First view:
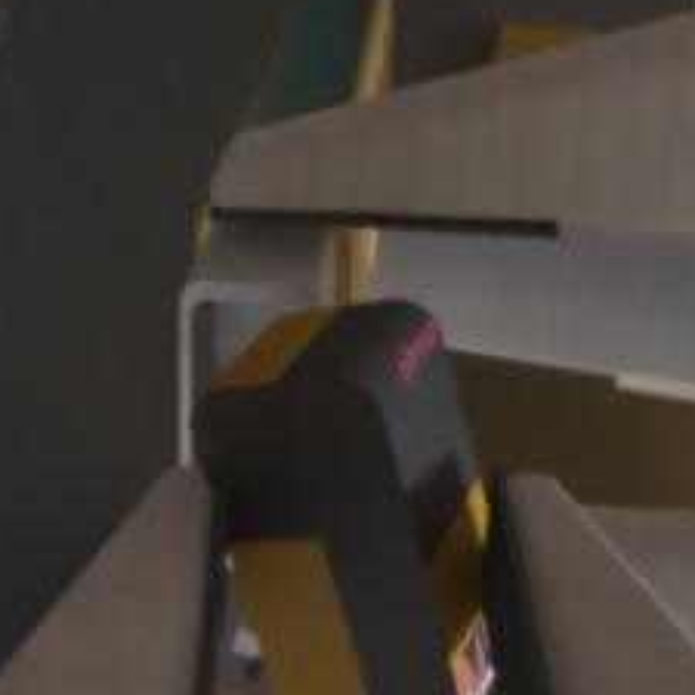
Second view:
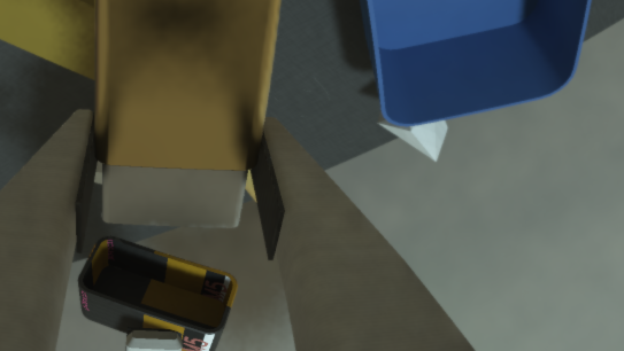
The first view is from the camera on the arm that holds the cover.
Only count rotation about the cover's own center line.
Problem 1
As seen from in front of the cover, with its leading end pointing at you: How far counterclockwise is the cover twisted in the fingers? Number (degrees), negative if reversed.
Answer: -18
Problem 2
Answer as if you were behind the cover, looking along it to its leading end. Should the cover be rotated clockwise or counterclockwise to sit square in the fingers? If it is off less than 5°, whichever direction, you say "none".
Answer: clockwise
